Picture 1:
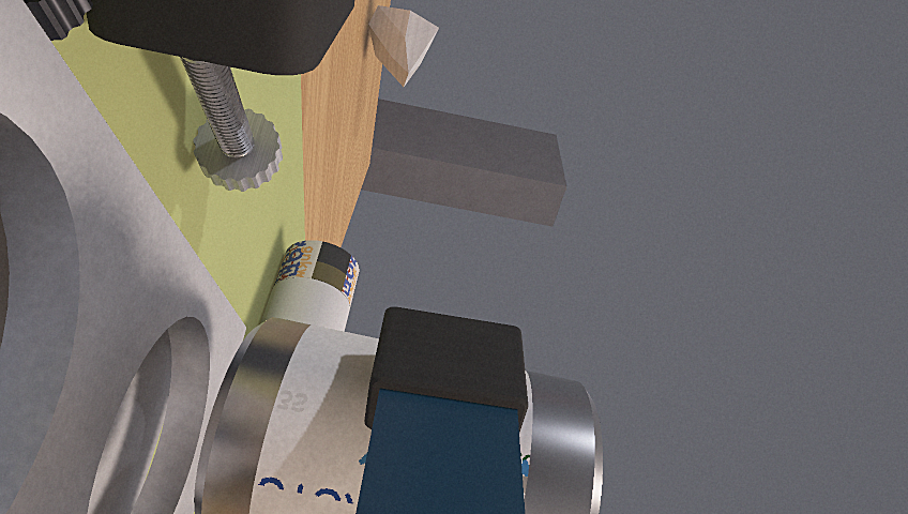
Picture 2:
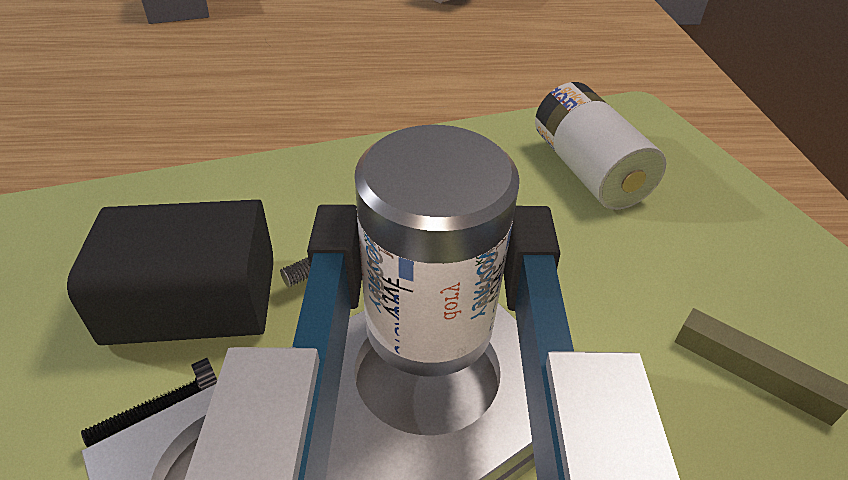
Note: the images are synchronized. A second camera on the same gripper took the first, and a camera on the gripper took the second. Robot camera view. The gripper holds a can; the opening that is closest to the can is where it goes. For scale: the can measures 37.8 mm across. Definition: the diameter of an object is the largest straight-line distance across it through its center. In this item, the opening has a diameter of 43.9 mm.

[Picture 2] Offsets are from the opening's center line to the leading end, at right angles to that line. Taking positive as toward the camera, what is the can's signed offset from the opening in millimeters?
-9 mm

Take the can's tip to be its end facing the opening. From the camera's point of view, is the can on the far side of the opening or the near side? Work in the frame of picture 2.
The far side

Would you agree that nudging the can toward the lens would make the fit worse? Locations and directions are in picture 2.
No

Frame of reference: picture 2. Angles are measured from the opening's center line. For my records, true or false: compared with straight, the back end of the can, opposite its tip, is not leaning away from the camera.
True

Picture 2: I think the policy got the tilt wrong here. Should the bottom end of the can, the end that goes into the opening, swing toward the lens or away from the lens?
toward

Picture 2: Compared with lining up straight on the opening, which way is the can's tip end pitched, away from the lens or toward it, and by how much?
Away from the lens, 2°
